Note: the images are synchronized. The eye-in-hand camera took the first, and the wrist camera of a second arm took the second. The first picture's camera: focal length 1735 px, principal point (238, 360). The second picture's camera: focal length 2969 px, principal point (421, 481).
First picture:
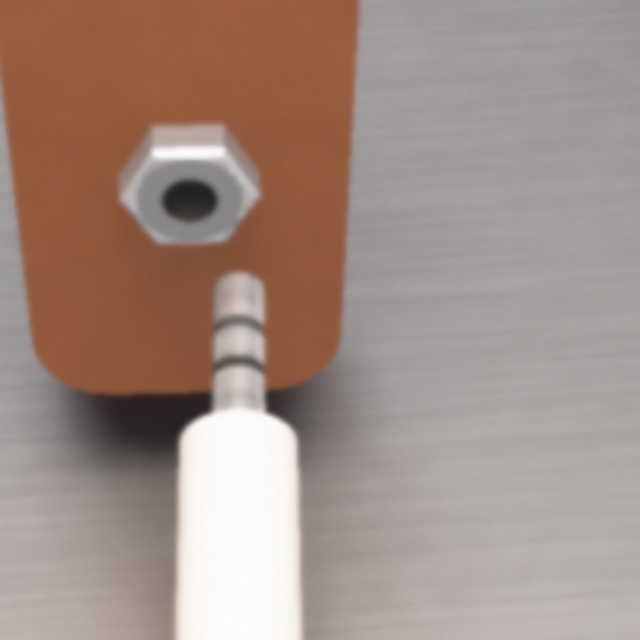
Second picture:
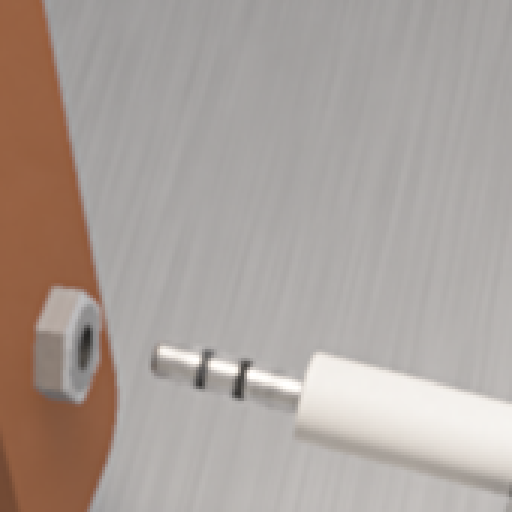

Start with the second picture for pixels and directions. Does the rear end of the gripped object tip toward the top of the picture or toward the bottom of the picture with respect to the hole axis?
Down
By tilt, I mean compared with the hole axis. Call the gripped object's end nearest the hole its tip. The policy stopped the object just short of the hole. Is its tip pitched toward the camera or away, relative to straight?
Its tip is pitched toward the camera.
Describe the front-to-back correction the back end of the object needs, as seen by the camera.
Leaning toward the camera
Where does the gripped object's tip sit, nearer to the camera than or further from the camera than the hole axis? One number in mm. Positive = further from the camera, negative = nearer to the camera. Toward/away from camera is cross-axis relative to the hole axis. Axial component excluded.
5.1
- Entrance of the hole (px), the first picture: (189, 200)
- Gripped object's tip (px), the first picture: (238, 283)
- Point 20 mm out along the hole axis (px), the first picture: (194, 399)
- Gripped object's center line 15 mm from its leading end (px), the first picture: (238, 457)
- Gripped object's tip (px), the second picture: (154, 356)
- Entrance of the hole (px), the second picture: (85, 347)
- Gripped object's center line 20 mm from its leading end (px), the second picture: (372, 414)
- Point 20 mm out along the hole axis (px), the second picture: (308, 377)
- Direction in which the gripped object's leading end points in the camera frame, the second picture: [-0.96, -0.26, 0.08]
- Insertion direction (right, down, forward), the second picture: [-0.97, -0.14, 0.18]
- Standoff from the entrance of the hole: 4.8 mm
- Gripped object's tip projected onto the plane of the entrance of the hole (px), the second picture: (102, 349)
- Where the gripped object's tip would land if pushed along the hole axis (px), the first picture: (236, 239)
